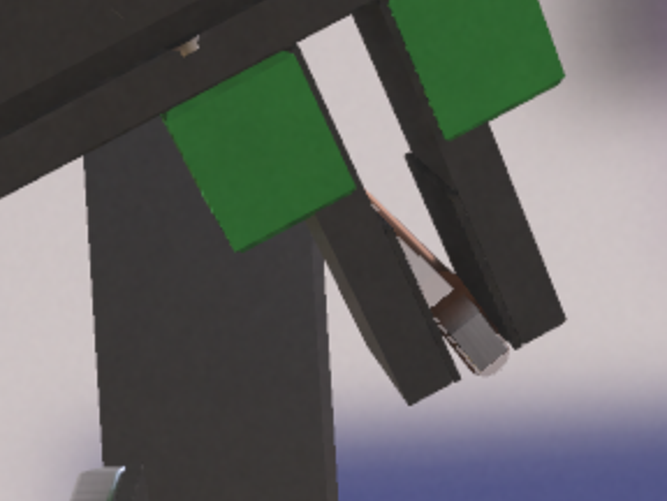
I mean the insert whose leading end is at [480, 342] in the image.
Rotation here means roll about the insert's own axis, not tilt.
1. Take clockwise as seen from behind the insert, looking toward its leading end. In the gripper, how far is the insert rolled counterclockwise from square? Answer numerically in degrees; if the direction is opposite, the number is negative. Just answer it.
-12.1
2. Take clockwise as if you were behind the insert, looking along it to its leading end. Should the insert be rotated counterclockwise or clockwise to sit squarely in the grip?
counterclockwise
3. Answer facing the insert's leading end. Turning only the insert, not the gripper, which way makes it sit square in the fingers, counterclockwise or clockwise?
clockwise
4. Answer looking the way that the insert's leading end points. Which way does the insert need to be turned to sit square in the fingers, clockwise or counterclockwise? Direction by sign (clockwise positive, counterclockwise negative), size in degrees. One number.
-12.1
